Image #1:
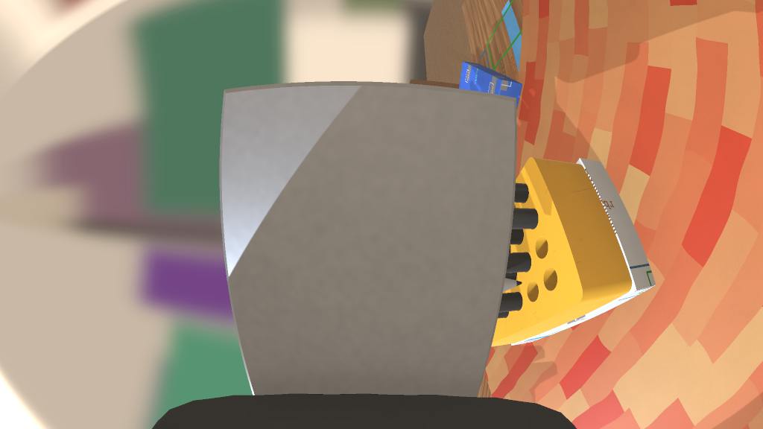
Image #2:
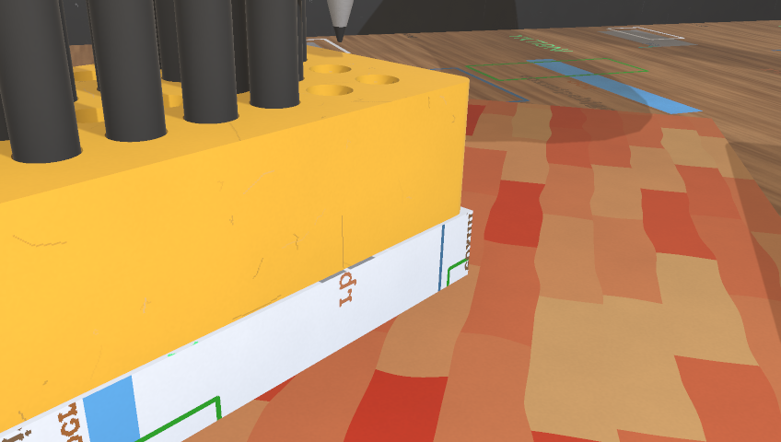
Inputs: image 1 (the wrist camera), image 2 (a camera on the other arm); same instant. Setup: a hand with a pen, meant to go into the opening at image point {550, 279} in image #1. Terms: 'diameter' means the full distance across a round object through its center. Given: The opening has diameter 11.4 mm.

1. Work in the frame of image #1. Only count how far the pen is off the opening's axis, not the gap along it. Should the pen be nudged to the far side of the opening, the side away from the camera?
No

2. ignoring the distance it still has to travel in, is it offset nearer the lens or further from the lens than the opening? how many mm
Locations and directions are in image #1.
further from the lens, 11.0 mm
